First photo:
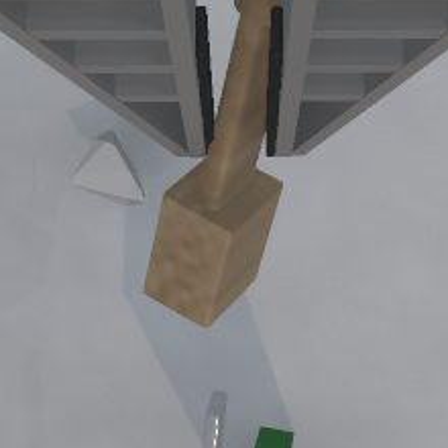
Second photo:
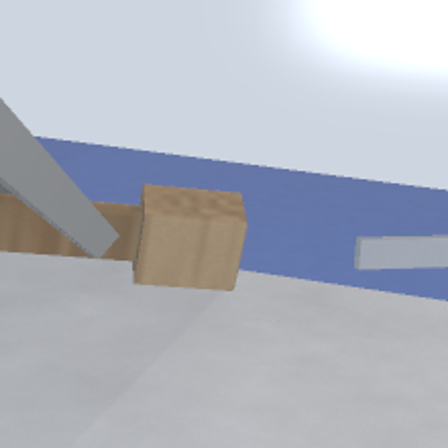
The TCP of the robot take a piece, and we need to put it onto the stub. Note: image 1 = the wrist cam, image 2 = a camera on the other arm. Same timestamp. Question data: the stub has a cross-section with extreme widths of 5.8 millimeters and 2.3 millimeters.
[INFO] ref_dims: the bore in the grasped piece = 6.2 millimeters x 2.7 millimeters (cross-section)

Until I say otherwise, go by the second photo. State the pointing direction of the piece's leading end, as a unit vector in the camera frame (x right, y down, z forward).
[0.97, 0.11, 0.23]
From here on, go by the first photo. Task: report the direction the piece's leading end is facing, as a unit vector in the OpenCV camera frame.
[-0.23, 0.72, 0.66]
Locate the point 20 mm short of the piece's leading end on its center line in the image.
(229, 172)
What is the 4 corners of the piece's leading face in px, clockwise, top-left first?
(140, 293), (194, 244), (257, 278), (206, 331)
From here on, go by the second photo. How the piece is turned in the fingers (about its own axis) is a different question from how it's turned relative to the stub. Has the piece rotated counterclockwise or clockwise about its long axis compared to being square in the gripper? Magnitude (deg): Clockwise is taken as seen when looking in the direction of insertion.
31° clockwise
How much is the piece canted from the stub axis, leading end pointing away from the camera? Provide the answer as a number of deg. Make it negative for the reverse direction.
-6
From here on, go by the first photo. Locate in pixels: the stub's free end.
(216, 403)
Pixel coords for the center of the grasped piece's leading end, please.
(200, 286)
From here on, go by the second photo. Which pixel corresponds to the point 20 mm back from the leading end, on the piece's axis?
(122, 232)
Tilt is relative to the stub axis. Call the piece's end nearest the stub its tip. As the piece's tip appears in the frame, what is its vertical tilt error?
Tip tilted down
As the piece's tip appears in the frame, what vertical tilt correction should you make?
Tip tilted up
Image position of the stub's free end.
(357, 253)
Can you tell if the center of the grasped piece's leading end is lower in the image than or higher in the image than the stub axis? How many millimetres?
3 mm higher
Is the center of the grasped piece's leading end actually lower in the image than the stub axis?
No
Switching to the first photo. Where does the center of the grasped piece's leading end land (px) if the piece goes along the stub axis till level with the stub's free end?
(189, 415)
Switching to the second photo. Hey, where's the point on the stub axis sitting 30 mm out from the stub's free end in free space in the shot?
(199, 257)
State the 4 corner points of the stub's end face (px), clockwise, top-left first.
(356, 236), (361, 240), (358, 270), (353, 266)
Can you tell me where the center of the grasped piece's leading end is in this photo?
(237, 241)
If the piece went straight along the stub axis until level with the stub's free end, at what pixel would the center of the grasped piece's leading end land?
(366, 239)
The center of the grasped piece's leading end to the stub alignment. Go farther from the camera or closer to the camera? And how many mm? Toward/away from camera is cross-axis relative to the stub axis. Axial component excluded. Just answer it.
4 mm farther
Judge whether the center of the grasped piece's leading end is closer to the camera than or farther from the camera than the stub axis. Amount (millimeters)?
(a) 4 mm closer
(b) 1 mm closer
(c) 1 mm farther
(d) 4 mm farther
a
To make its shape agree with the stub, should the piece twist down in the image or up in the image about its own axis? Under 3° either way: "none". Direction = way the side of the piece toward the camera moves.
Up
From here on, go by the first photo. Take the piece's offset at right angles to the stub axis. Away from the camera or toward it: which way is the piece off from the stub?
toward
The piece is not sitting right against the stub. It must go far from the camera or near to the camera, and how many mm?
Far from the camera, by 3 mm.
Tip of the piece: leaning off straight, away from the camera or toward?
Away
